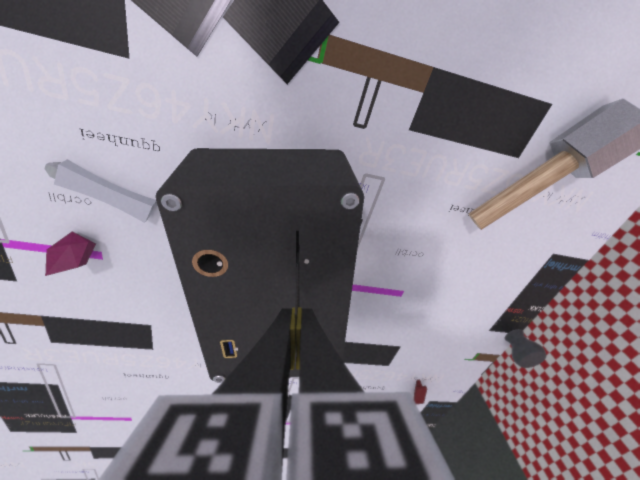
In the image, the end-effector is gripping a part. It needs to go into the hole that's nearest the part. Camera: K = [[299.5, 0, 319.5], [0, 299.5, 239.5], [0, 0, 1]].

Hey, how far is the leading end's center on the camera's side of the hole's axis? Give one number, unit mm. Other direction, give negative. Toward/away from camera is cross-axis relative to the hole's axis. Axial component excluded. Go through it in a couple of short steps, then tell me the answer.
Leading end at (298, 274), hole at (297, 261)
Gap along the axis ≈ 8.3 mm
Pushed straight in, it lands at (297, 261)
Its miss has a component of 0.2 px further from the camera
Scale that way ≈ 1.9 px/mm
Offset = 0.2 / 1.9 = 0.1 mm
So: -0.1

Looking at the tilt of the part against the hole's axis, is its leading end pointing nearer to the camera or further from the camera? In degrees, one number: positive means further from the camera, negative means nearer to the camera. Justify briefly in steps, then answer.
If it were straight, the part would be seen about 41° from end-on
It's seen about 44° from end-on
Its rear end leans 44 - 41 = 3° further from the camera, so its leading end points nearer to the camera
So: -3

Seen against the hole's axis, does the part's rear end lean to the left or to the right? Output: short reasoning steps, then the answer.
Leading end at (298, 274)
30 mm back along its center line: (296, 342)
If it were straight, that would be at (301, 339)
The difference has a component of 5.7 px to the left
At about 3.26 px/mm, that's 5.7 / 3.26 = 1.7 mm
Its rear end leans asin(1.7 / 30) = 3° that way, so its leading end points to the right
So: Left

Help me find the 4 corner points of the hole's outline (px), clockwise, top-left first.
(295, 231), (299, 231), (299, 287), (296, 287)

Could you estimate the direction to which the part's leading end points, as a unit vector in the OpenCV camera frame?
[-0.03, -0.61, 0.80]

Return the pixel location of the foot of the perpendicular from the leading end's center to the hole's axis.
(298, 274)
